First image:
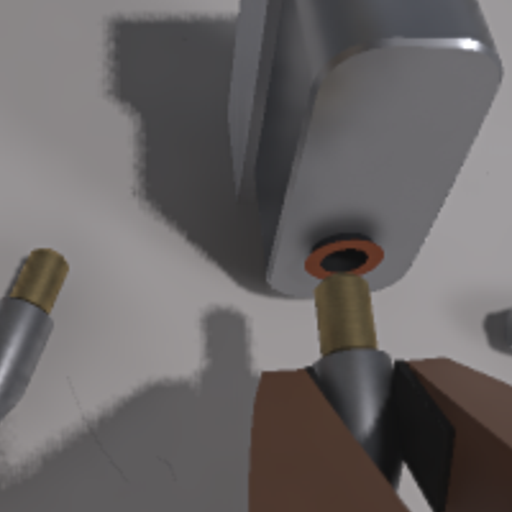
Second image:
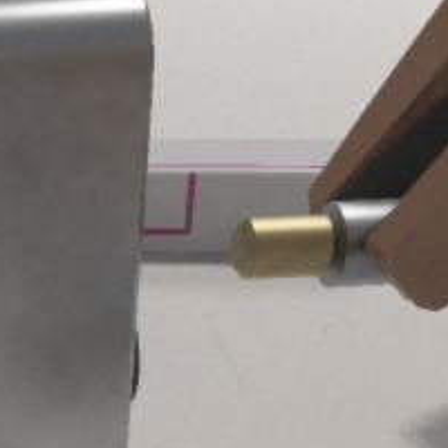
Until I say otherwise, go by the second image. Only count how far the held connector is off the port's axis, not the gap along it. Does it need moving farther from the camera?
Yes.
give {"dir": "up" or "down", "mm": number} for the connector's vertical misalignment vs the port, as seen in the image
{"dir": "up", "mm": 14}
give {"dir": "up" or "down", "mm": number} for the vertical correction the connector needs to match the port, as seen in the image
{"dir": "down", "mm": 14}
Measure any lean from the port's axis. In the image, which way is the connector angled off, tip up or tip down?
Tip up
